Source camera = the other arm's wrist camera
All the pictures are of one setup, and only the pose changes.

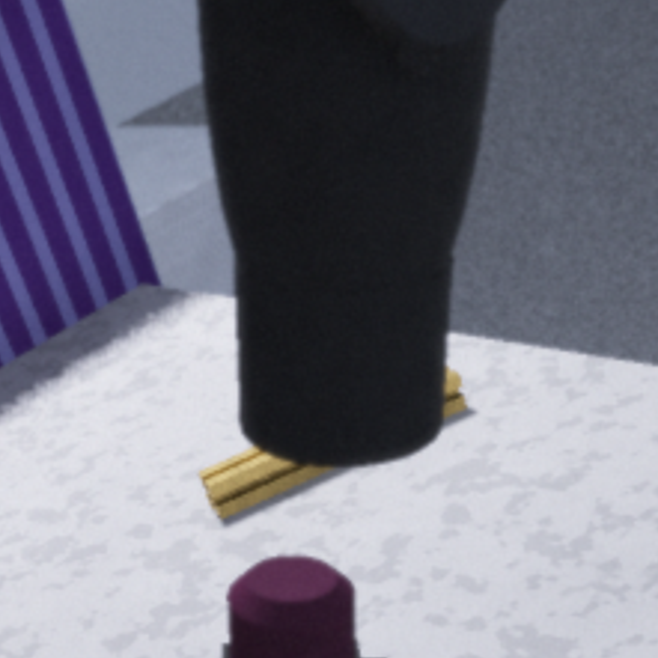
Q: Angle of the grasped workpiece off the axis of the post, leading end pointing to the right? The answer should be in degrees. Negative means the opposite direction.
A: 0
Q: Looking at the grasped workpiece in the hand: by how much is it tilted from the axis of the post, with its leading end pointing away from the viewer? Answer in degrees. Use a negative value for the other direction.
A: 0
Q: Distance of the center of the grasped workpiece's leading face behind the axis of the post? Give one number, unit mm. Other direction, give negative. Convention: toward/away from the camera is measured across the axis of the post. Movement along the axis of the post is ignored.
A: -1.3
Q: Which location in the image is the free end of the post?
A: [291, 577]
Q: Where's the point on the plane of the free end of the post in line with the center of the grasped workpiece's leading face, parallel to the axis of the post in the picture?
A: [338, 583]

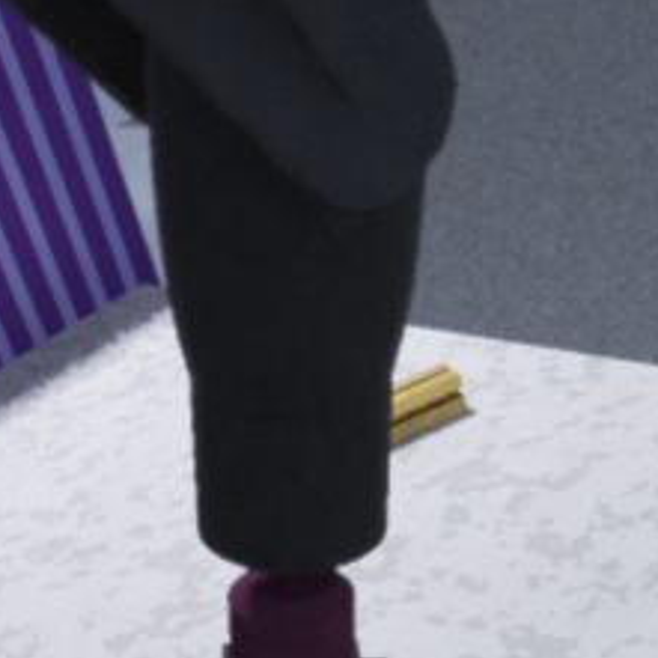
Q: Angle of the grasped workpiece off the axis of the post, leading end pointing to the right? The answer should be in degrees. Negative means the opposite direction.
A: 0
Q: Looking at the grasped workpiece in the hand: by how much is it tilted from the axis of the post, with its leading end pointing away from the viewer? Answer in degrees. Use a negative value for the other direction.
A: 0
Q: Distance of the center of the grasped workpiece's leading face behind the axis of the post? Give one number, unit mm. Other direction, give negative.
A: 0.1
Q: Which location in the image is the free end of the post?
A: [291, 577]
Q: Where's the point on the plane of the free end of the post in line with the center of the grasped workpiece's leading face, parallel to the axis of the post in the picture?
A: [292, 576]

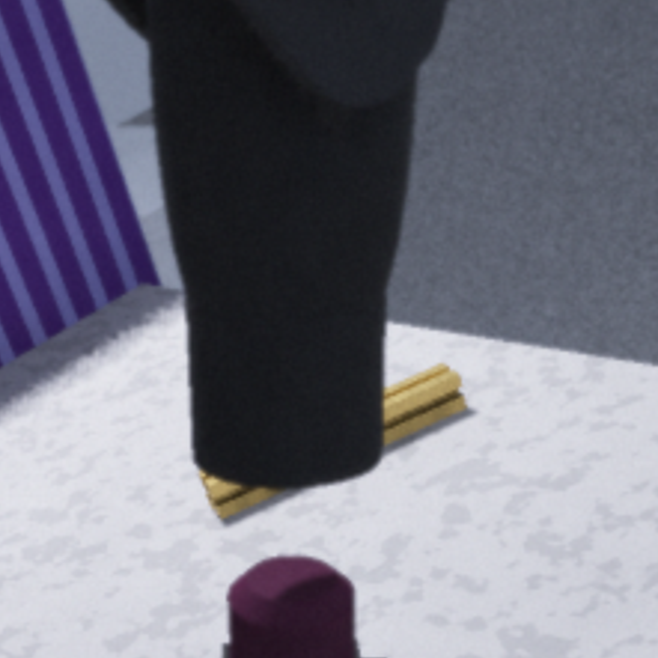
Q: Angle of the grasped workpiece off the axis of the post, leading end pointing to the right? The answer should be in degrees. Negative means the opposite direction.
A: 0
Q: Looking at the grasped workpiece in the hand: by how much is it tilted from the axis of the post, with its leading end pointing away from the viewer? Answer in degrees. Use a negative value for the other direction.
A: -7
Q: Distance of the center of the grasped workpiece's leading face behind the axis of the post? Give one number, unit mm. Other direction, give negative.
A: 4.1
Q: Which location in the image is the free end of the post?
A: [291, 577]
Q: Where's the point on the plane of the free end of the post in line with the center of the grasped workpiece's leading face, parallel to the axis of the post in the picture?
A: [288, 557]

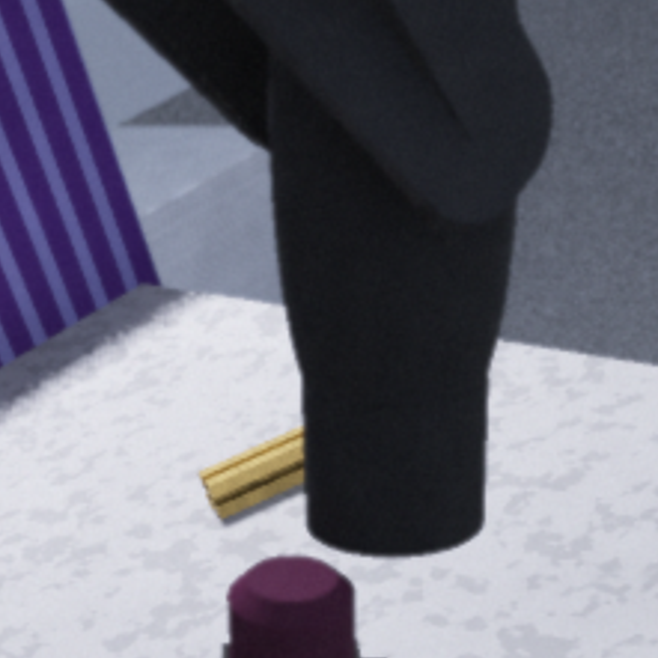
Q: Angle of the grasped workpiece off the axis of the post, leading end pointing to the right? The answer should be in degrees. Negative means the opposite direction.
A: 2
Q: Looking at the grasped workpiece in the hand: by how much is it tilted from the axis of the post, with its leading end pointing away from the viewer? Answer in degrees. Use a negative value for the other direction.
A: -6
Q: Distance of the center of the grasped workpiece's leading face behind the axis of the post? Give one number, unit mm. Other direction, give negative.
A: 9.6
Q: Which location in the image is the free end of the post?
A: [291, 577]
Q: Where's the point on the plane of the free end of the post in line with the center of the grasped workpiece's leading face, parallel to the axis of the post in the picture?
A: [394, 534]

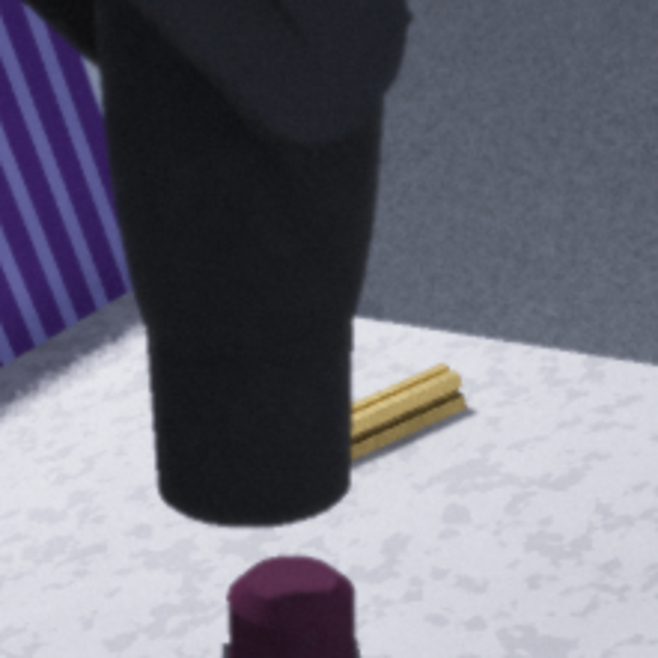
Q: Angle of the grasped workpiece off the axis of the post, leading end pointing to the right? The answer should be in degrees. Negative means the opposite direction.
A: 0
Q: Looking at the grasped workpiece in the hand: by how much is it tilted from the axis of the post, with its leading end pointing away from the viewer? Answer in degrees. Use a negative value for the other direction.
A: 0
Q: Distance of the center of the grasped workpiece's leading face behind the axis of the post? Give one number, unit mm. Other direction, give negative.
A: 0.5
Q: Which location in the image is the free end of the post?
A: [291, 577]
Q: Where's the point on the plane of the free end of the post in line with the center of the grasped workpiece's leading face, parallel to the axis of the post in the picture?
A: [256, 575]

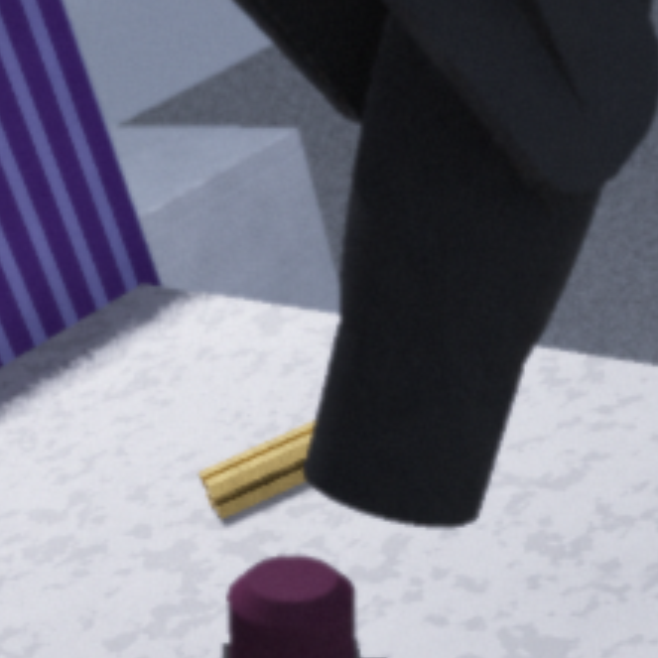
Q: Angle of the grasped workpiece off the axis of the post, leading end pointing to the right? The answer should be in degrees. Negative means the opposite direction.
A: -13
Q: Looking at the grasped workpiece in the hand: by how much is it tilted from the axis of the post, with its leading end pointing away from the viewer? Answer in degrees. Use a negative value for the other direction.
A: -9
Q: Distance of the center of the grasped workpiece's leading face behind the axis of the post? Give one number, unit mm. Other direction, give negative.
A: 8.4
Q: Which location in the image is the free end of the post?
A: [291, 577]
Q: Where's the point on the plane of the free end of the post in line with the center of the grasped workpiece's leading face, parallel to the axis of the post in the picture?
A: [389, 539]

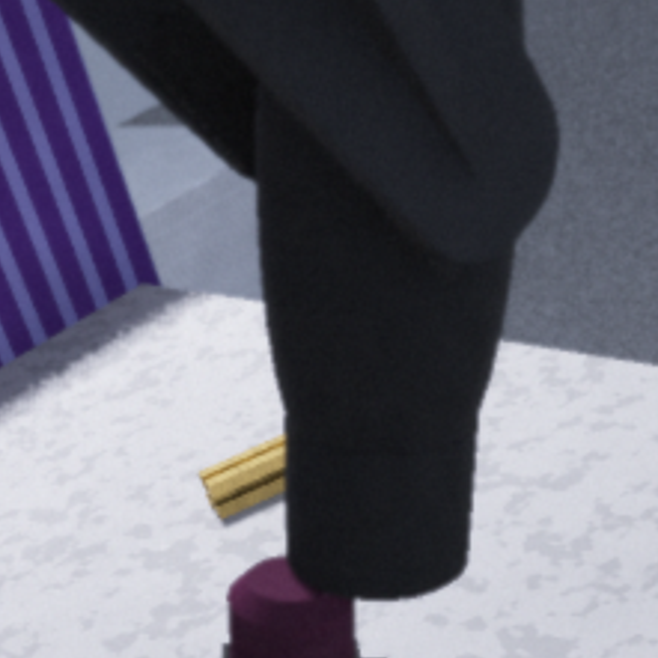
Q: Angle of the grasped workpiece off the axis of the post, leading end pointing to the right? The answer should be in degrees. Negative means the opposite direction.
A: 0
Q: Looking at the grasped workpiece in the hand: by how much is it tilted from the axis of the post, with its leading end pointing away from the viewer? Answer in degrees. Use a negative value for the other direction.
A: -1
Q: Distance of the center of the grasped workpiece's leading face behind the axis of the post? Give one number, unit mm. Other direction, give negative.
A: 3.9
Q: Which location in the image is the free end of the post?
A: [291, 577]
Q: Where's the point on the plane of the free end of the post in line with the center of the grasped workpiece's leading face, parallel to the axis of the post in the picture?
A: [376, 559]

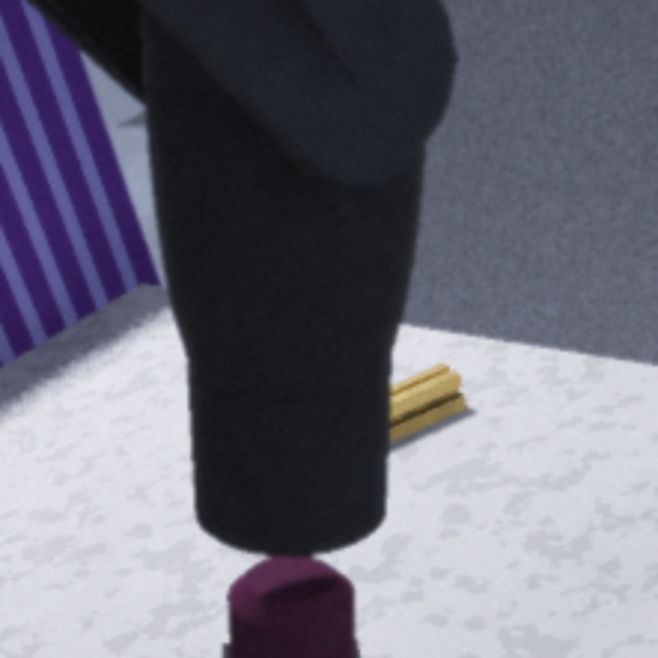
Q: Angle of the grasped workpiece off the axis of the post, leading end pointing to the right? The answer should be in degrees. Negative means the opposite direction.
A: 0
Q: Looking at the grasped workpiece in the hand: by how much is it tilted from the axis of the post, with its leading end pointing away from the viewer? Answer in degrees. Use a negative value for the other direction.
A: 0
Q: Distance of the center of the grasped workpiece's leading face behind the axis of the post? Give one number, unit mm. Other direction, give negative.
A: 0.0
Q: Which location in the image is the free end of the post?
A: [291, 577]
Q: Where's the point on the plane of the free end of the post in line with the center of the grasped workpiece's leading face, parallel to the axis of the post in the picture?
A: [291, 577]
